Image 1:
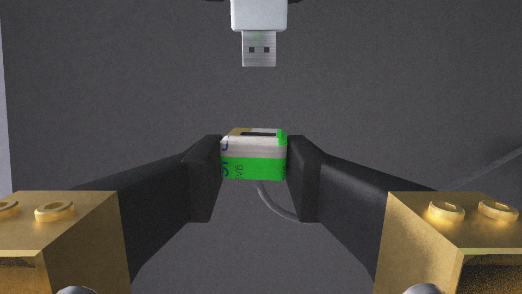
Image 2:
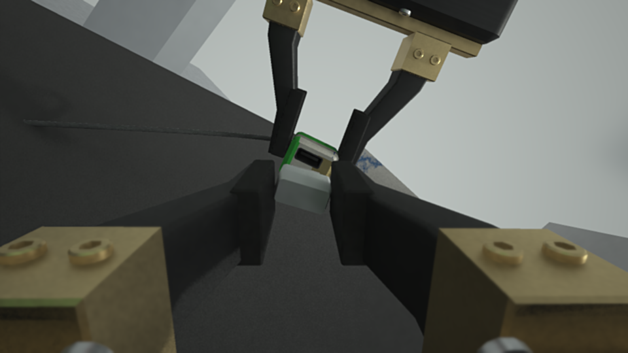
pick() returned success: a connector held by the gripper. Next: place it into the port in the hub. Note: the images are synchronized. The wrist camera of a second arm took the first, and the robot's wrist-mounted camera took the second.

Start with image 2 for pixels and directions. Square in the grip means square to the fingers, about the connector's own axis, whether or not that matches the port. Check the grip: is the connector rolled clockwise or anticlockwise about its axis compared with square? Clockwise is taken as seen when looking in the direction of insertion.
Clockwise

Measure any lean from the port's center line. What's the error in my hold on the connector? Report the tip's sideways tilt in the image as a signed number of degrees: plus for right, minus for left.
-2°

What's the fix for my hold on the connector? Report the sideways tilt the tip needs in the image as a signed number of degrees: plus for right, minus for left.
2°

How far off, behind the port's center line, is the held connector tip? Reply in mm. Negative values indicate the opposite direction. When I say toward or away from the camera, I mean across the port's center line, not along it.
0.0

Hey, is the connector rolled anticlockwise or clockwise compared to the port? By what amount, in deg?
Anticlockwise, 8°

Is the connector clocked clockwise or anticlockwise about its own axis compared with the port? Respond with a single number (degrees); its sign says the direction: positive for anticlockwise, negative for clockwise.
8

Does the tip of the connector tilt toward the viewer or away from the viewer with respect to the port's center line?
Away
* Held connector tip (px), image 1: [259, 66]
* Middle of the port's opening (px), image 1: [258, 134]
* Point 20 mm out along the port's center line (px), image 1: [258, 81]
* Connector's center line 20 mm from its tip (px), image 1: [258, 4]
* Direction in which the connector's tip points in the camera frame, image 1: [0.00, 0.94, 0.34]
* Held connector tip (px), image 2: [304, 173]
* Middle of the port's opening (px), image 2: [308, 158]
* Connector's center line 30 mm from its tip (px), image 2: [302, 194]
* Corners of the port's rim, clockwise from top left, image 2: [299, 148], [322, 159], [317, 168], [295, 157]
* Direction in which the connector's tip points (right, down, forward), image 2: [0.00, -0.23, 0.97]
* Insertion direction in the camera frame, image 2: [0.04, -0.31, 0.95]
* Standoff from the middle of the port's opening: 25.4 mm
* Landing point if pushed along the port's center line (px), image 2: [308, 158]
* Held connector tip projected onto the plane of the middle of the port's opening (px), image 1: [258, 134]

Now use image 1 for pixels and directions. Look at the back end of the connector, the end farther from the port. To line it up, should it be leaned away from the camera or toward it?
Away

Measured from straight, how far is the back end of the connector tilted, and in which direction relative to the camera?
5°, toward the camera
